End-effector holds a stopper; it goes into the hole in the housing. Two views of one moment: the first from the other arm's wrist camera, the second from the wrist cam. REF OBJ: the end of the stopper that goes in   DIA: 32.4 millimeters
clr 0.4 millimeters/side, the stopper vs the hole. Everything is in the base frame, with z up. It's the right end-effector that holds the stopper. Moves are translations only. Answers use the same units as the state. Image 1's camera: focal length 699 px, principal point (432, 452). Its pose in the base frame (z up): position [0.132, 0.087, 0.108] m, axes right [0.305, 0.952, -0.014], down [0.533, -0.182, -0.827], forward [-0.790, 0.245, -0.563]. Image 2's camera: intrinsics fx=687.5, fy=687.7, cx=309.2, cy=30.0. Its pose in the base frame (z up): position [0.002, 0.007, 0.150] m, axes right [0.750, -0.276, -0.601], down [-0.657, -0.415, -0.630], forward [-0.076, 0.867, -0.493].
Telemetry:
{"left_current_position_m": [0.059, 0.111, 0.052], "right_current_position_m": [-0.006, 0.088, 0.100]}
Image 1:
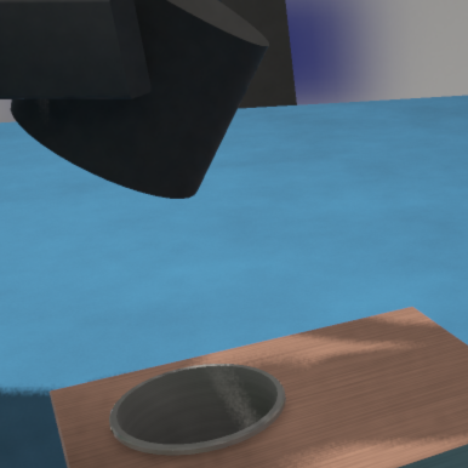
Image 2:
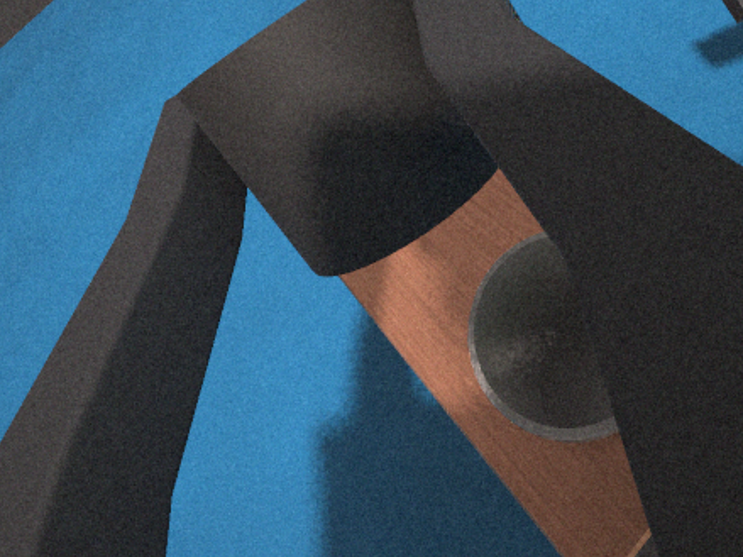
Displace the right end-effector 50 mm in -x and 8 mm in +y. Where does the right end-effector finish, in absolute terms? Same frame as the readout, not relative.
[-0.056, 0.096, 0.100]
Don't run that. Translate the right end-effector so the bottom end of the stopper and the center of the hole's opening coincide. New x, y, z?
[-0.004, 0.093, 0.049]
